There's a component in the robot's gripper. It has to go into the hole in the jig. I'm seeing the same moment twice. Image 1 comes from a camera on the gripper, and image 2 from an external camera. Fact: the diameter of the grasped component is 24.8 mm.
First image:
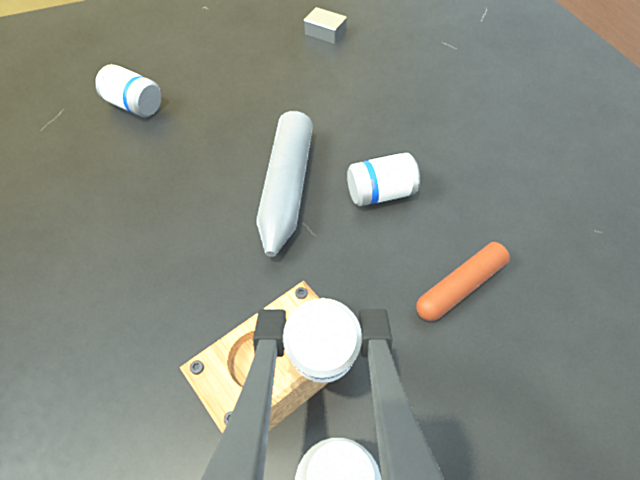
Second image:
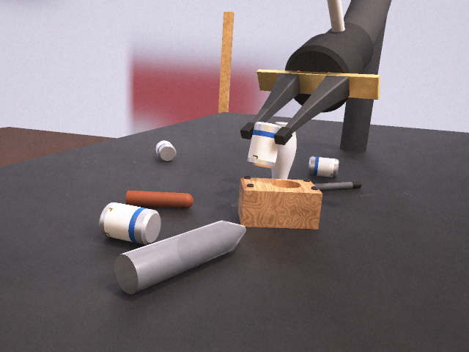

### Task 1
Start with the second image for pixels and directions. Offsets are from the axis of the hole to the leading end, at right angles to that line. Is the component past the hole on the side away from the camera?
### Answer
Yes

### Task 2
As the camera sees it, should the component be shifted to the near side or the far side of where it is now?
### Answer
the near side

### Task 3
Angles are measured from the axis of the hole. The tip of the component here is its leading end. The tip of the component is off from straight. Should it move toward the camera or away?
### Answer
away

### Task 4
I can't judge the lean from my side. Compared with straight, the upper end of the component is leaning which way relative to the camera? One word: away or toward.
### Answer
away

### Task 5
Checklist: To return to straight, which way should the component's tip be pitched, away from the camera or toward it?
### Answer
The tip should be pitched 12° away from the camera.

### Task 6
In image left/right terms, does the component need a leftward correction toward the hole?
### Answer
No

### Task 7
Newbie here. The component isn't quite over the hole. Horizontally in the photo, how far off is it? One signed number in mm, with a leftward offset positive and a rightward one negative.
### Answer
+23.3 mm

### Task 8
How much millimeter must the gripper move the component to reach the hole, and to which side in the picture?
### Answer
23.3 mm to the right

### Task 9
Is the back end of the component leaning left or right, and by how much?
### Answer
Right, 6°
